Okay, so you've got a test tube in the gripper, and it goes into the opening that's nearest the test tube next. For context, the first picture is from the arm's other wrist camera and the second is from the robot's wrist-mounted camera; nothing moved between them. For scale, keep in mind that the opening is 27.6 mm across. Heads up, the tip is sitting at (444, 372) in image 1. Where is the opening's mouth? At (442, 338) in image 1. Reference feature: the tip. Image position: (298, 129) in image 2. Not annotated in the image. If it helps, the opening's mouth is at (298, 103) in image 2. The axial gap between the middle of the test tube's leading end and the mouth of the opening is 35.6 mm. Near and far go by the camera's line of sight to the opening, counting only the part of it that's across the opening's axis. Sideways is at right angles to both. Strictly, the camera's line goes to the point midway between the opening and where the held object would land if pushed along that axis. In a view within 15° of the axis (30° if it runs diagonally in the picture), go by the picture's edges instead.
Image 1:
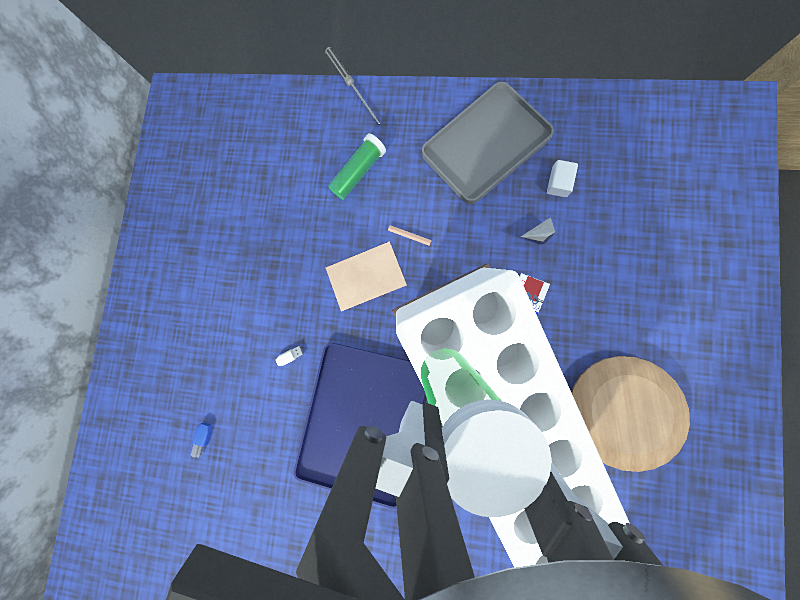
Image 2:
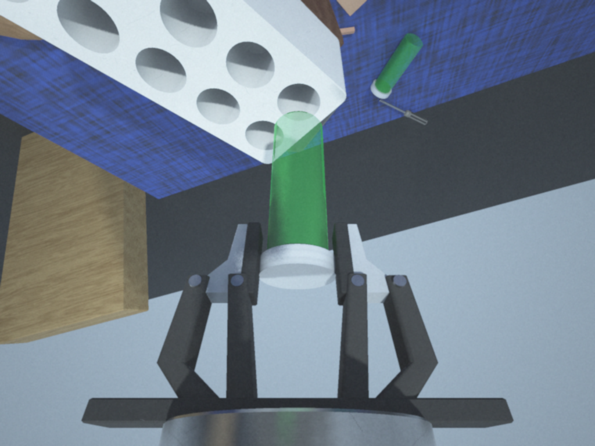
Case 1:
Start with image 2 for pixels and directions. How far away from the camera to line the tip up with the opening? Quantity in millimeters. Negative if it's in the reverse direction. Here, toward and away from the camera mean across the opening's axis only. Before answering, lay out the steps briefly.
Image 2: tip at (298, 129), opening at (298, 103)
Image 1: tip at (444, 372), opening at (442, 338)
Let g be the gap along the axis, d the offset away from image 2's camera, and s the offset to the right in image 2
s ≈ -0.3 mm
In image 2 it looks 13.3 mm out along the axis: 0.6 g + 0.8 d = 13.3
In image 1 it looks 15.9 mm out along the axis: 0.27 g - 0.58 d - 0.77 s = 15.9
Solving: g = 35.9 mm, d = -10.3 mm
Final answer: 10.3
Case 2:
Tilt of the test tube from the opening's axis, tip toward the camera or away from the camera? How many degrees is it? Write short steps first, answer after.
Tip at (298, 129)
50 mm back along its center line: (297, 206)
If it were straight, that would be at (298, 204)
The difference has a component of 2.3 px away from the camera
At about 1.23 px/mm, that's 2.3 / 1.23 = 1.9 mm
Its back end leans asin(1.9 / 50) = 2° that way, so its tip points toward the camera
Final answer: 2° toward
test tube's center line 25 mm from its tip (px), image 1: (454, 389)
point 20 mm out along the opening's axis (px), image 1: (447, 347)
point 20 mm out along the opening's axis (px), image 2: (298, 124)
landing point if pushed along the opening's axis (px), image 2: (298, 88)
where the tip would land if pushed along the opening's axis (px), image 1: (436, 353)
